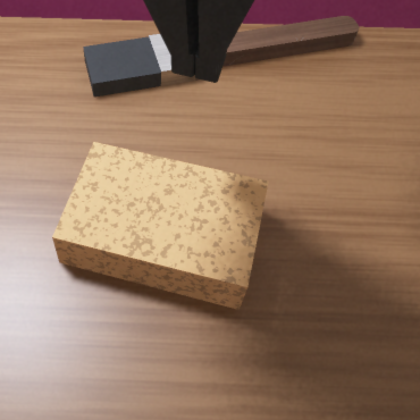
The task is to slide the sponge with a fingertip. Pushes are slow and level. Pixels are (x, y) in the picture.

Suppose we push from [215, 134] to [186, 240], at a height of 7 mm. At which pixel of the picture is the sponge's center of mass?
[163, 222]

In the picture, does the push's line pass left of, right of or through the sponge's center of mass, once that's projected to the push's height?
Right of it

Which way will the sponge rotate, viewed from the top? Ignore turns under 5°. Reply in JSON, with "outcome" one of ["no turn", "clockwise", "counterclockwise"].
{"outcome": "clockwise"}
